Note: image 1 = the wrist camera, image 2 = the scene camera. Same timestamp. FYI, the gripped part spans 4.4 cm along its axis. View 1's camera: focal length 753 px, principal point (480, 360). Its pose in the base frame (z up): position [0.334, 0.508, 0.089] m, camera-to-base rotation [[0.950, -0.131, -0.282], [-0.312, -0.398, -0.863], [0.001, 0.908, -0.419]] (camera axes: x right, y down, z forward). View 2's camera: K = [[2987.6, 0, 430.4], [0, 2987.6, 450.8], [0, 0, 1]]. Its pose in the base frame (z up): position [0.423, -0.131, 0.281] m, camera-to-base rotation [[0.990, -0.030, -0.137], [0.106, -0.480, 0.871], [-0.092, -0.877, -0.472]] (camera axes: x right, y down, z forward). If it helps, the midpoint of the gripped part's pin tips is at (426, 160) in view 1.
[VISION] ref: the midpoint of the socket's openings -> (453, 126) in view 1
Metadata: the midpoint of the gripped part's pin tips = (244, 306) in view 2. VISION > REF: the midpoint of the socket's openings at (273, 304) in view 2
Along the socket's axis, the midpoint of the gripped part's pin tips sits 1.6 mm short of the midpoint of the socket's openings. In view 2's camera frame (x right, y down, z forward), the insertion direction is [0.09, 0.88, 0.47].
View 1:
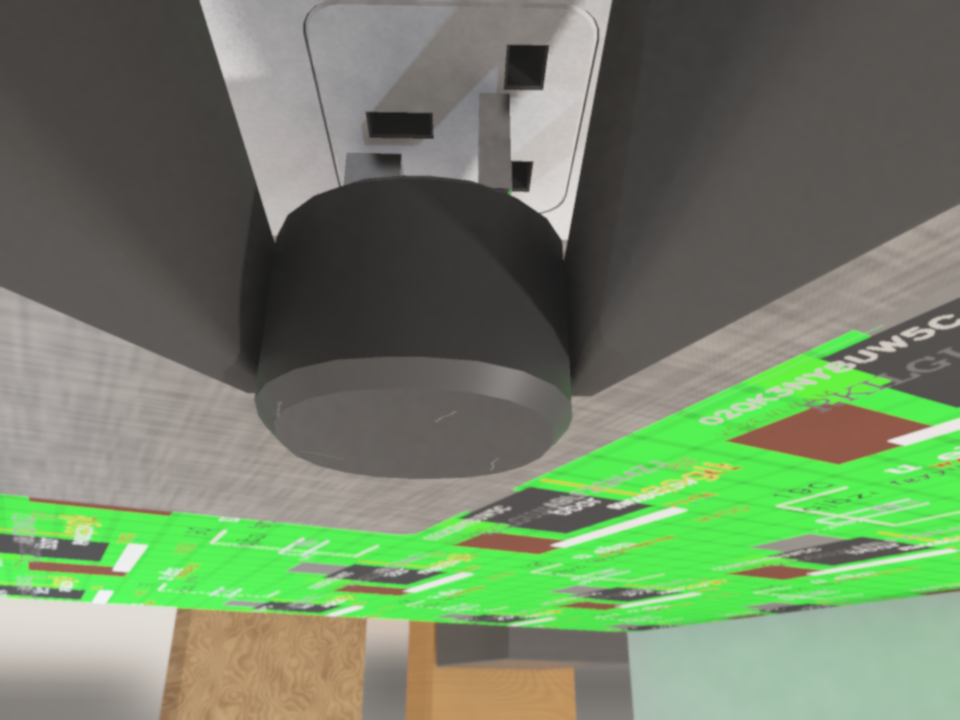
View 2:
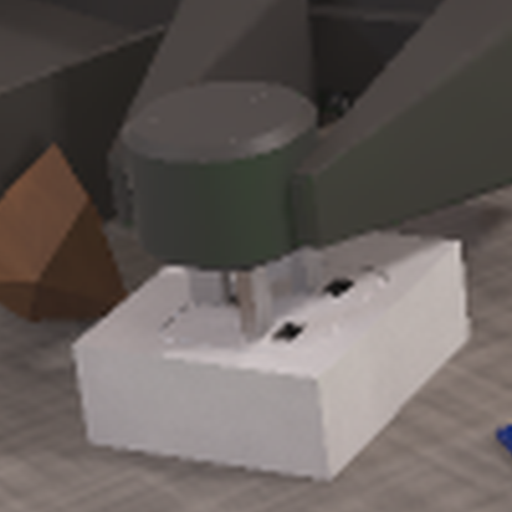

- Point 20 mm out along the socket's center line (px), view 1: (450, 244)
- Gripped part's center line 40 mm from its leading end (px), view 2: (220, 129)
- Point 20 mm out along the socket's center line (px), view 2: (262, 218)
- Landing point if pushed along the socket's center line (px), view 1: (426, 151)
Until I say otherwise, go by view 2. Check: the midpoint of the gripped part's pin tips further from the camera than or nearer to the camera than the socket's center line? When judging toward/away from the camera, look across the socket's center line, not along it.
Nearer
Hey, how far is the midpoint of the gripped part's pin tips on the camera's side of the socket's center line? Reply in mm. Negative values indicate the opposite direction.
2.5
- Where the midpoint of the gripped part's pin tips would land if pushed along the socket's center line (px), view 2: (245, 313)
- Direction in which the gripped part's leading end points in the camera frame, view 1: [0.00, -0.91, 0.42]
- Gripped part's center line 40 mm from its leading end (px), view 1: (417, 413)
